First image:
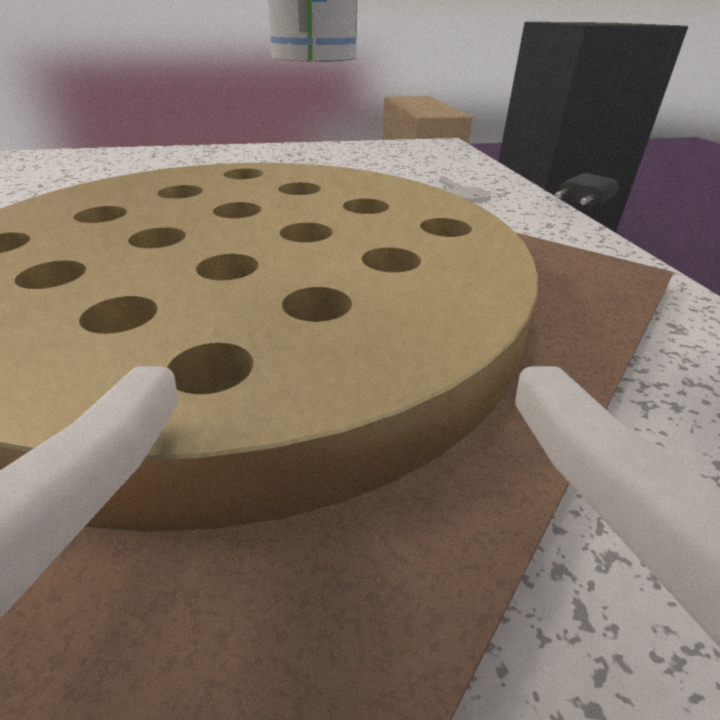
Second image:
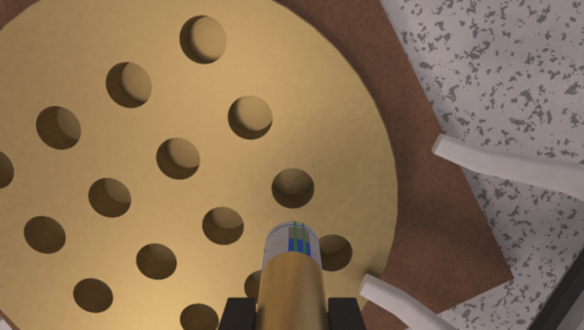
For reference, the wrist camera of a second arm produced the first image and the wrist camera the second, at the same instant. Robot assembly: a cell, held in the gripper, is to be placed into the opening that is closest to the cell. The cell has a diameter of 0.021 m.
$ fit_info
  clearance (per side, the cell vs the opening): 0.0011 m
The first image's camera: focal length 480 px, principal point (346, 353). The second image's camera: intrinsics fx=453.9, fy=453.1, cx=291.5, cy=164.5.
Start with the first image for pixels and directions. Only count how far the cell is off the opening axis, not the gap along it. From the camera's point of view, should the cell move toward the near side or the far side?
Toward the near side.
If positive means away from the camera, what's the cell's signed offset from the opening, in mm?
+0.9 mm
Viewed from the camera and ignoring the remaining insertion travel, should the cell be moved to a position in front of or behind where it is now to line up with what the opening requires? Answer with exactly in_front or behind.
in_front
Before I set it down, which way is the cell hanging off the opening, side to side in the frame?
Right
